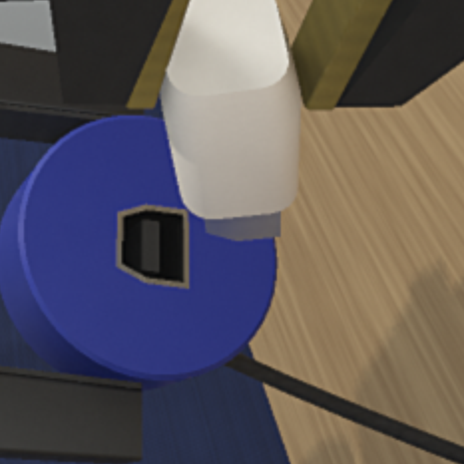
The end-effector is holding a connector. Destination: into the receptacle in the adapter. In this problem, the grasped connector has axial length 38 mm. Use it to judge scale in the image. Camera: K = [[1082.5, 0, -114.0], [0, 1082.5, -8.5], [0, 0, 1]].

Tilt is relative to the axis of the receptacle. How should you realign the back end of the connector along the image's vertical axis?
Tilt it down

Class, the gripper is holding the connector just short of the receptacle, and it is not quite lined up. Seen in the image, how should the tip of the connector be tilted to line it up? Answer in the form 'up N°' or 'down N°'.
up 6°

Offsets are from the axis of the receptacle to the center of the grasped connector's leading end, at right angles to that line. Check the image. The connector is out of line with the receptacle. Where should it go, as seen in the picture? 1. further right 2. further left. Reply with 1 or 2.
2

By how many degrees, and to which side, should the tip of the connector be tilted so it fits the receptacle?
22° to the left

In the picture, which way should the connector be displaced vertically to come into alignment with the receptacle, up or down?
Up

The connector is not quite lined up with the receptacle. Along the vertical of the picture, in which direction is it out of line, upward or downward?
Downward

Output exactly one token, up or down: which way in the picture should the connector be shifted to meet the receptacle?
up

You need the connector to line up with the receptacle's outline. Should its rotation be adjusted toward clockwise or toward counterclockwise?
It should be adjusted toward clockwise.

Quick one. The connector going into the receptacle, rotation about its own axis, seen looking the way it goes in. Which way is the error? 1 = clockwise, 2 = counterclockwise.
2

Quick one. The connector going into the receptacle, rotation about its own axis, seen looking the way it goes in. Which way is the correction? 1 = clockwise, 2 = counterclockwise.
1
